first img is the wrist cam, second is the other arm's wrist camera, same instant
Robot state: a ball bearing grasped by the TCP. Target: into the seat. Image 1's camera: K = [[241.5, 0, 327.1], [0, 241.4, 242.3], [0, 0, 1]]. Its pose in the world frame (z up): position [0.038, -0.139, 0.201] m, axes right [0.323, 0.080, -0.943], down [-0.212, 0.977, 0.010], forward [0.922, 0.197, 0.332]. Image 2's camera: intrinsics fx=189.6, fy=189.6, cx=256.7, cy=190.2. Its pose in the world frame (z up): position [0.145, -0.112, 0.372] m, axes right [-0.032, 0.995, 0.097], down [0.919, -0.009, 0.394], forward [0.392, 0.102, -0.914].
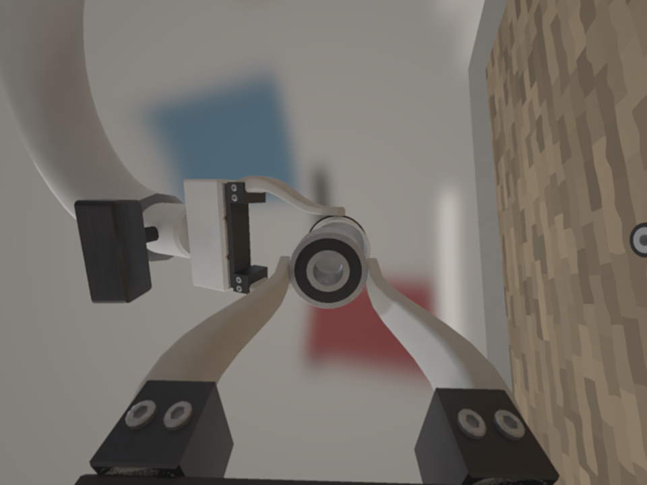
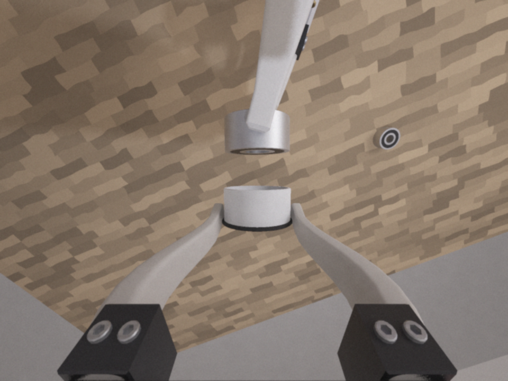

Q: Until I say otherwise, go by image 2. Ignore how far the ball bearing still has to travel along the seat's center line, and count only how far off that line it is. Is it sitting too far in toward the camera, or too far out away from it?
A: Too far in toward the camera
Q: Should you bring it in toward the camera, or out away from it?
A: Out away from it
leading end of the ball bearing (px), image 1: [328, 261]
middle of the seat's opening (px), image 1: [337, 252]
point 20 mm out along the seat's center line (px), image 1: [338, 259]
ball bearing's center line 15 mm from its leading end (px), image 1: [328, 268]
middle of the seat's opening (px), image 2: [257, 187]
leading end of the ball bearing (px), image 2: [257, 151]
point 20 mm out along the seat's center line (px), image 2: [257, 158]
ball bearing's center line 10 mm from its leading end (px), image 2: [257, 136]
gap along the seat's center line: 23.7 mm
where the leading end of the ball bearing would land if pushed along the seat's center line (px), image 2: [257, 188]
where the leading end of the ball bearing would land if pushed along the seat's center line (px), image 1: [328, 251]
